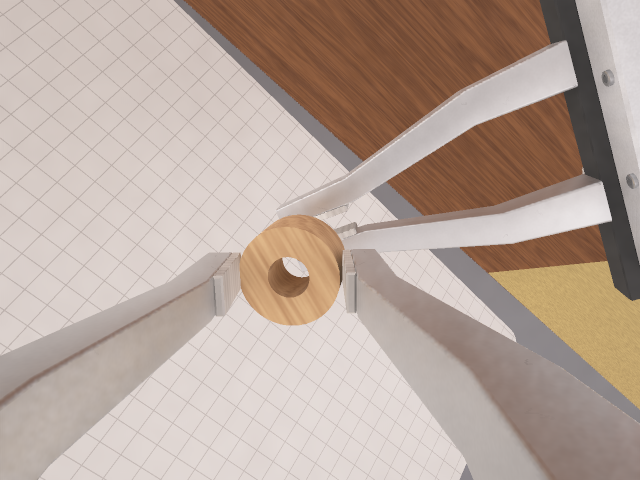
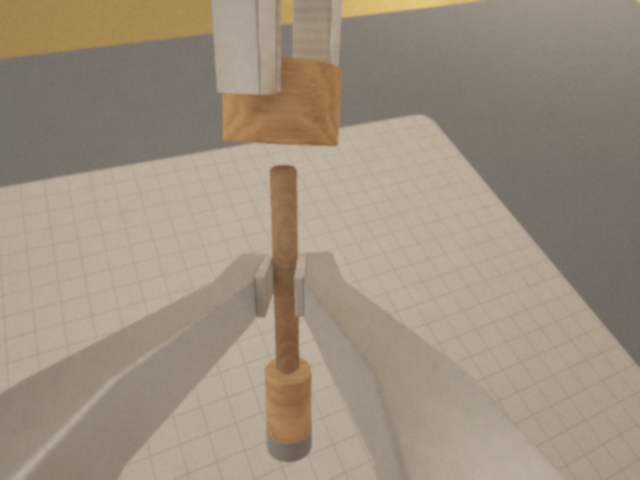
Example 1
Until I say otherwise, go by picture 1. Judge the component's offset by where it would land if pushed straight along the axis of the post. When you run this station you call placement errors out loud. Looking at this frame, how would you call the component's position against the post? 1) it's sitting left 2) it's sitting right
1

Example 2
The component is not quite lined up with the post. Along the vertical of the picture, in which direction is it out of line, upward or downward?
Downward

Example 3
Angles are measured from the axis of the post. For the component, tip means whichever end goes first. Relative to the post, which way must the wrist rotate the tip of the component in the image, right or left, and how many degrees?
Left, 10 degrees
